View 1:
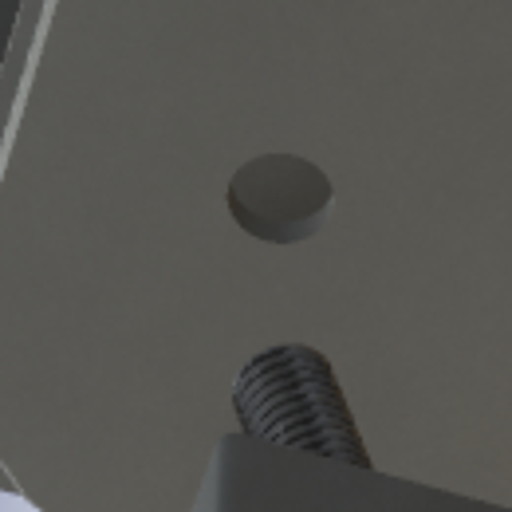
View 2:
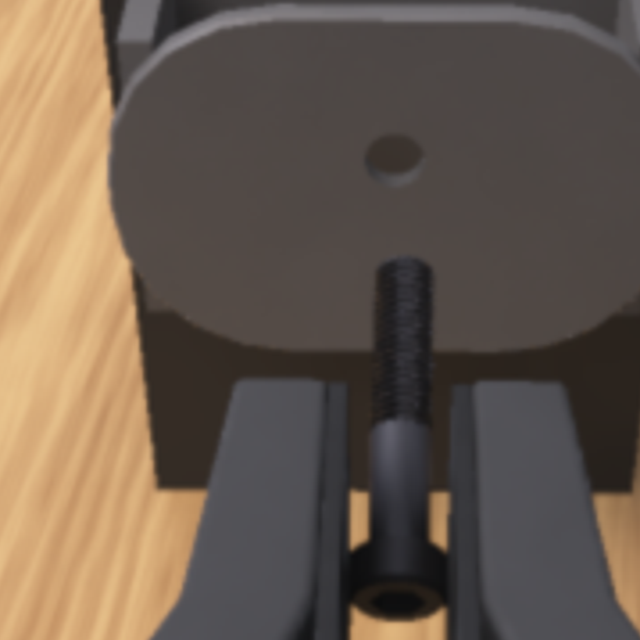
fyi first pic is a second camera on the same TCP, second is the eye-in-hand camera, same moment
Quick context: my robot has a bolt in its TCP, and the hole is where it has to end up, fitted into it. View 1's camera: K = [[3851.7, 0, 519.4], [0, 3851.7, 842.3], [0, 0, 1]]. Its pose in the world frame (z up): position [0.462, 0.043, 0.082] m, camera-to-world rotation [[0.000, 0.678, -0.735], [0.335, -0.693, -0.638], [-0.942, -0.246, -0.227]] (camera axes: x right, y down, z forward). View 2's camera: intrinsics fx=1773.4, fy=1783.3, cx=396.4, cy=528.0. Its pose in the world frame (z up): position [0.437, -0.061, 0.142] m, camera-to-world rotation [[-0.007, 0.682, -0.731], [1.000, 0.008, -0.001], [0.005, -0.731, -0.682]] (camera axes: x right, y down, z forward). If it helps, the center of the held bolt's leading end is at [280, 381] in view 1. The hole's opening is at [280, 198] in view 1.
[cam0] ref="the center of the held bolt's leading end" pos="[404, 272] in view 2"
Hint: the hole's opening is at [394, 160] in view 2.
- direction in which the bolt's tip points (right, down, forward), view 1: [-0.30, -0.73, 0.62]
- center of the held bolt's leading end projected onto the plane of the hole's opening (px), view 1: [295, 186]
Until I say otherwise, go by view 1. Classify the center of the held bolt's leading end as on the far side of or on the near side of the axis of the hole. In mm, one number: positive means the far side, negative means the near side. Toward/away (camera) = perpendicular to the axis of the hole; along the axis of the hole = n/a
-0.8
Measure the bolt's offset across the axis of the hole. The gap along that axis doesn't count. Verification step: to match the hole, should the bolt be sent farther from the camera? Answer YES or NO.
YES
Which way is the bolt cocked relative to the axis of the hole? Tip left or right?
left
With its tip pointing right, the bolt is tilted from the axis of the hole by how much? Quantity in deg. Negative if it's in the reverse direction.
-18.3
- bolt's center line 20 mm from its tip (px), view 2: [400, 484]
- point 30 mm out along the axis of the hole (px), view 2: [391, 368]
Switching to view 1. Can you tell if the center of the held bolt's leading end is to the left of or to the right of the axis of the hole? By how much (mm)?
right, 0.7 mm
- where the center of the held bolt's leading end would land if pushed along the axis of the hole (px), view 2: [405, 165]
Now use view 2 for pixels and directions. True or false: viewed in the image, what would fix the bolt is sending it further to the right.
False
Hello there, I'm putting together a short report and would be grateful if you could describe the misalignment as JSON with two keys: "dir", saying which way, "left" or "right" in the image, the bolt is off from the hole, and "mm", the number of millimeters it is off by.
{"dir": "right", "mm": 0.9}
